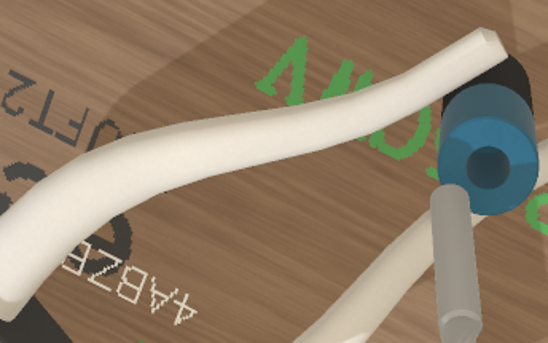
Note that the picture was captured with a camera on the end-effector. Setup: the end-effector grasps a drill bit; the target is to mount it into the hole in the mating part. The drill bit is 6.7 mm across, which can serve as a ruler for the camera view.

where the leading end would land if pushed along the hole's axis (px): [449, 196]
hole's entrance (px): [488, 168]
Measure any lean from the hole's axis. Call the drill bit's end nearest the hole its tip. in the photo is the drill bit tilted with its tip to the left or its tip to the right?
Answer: left
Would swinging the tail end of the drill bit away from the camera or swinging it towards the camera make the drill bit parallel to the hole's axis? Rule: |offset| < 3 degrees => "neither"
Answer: towards
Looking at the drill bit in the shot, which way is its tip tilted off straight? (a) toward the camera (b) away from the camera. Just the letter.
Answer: a
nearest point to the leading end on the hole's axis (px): [488, 169]
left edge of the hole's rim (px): [465, 167]
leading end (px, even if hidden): [449, 198]
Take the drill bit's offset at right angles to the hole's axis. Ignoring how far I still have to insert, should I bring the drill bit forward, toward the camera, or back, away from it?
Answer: I should bring it forward.
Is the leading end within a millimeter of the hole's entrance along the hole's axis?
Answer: yes
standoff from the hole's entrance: 0.9 mm
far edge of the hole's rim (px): [487, 189]
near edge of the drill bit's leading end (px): [449, 184]
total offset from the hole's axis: 8.2 mm
